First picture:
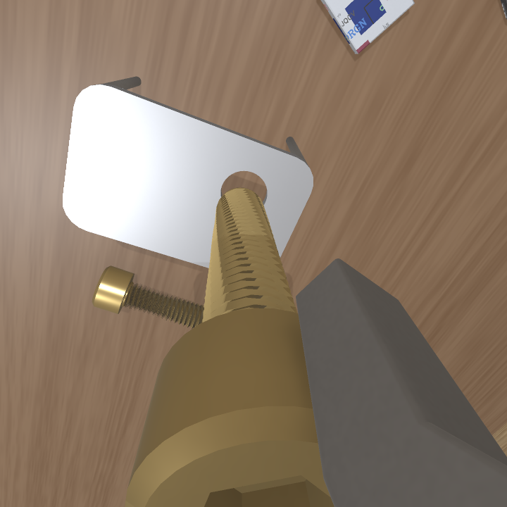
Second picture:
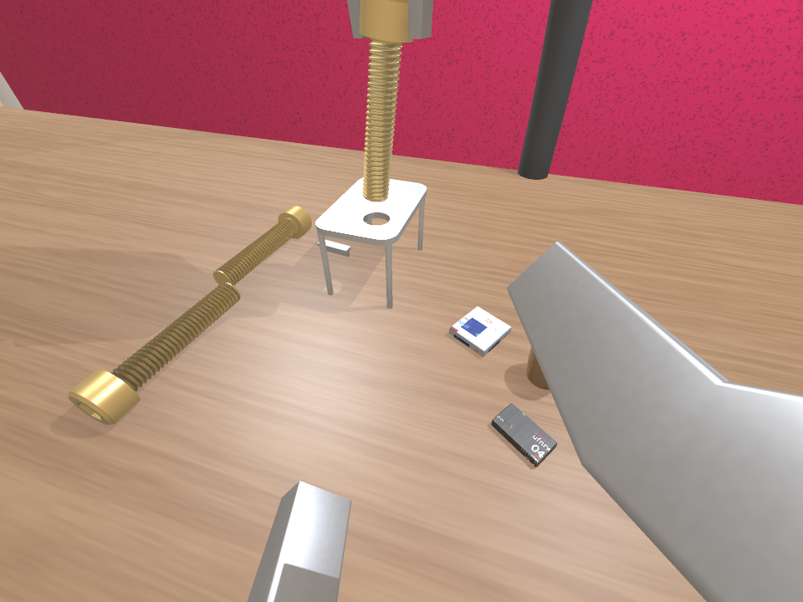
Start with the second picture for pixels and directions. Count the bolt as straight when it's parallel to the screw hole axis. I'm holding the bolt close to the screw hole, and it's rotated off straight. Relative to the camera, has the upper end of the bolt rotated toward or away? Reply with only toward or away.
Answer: toward
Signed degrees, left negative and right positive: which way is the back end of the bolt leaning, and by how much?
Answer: +6°
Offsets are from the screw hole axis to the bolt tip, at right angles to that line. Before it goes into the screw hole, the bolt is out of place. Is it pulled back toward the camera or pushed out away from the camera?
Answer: Pushed out
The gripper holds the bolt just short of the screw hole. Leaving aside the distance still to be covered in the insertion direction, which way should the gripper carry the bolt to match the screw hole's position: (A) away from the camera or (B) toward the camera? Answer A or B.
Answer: B
